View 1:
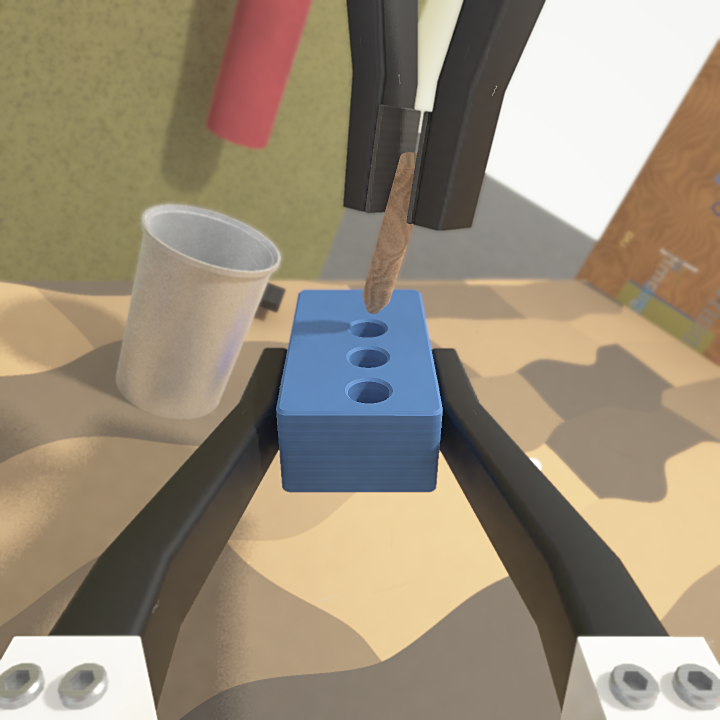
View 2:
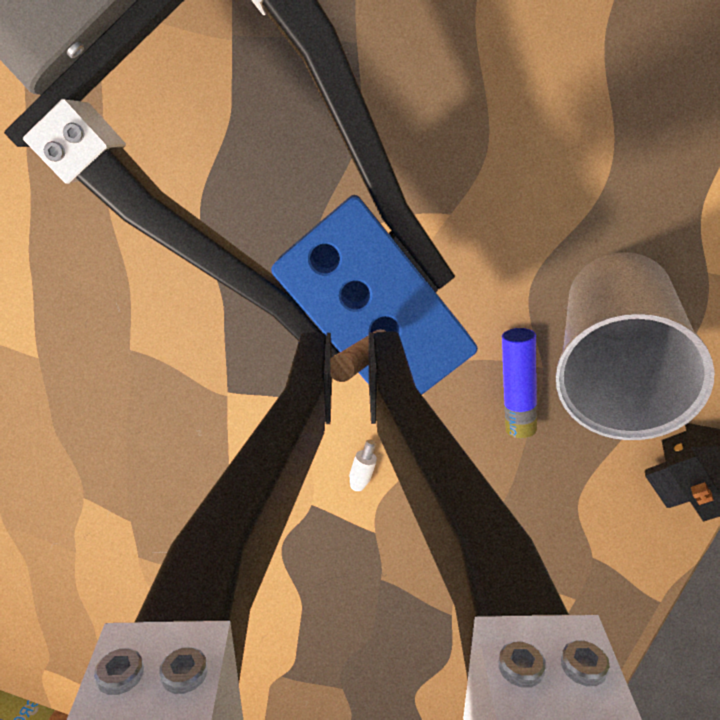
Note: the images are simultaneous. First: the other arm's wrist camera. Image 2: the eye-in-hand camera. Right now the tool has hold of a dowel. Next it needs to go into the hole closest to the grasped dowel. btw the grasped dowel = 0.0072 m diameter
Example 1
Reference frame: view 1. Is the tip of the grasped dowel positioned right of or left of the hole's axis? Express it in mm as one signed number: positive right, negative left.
1.2
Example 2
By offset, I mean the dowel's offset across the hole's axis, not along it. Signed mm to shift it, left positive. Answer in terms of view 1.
1.2 mm
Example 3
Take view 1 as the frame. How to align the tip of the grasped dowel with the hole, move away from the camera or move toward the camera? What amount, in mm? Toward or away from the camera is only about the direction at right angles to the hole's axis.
toward, 0.8 mm
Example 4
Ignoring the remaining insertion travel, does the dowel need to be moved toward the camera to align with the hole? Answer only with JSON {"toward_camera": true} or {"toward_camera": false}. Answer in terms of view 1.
{"toward_camera": true}
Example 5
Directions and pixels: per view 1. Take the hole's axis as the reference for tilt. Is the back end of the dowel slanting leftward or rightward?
It slants rightward.
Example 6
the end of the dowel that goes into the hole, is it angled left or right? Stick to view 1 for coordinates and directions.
left
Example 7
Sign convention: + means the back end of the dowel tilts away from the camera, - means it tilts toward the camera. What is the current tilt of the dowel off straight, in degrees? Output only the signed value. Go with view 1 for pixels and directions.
-14.2
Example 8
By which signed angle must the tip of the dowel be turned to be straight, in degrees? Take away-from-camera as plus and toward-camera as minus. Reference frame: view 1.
-14.2°
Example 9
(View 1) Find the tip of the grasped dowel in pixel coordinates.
(372, 309)
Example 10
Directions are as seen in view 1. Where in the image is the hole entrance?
(367, 327)
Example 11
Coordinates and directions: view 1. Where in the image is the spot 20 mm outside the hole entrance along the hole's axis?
(368, 256)
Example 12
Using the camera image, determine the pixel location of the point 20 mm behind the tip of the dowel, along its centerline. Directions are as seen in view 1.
(390, 247)
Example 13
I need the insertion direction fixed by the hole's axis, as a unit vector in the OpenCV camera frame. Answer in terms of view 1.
[0.00, 0.86, 0.51]
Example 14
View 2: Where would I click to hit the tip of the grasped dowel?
(384, 338)
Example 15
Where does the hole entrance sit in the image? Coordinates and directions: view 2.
(385, 330)
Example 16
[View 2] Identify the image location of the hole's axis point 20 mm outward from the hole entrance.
(388, 346)
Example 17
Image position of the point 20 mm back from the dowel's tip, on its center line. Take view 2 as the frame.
(366, 351)
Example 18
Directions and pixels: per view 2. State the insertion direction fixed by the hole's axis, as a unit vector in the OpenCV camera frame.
[-0.02, -0.29, 0.96]
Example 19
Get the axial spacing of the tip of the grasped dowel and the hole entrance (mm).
4.9 mm
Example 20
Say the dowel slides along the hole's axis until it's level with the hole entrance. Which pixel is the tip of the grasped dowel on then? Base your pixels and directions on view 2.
(383, 335)
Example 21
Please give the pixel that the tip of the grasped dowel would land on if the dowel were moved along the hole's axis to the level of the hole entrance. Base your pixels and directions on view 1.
(372, 326)
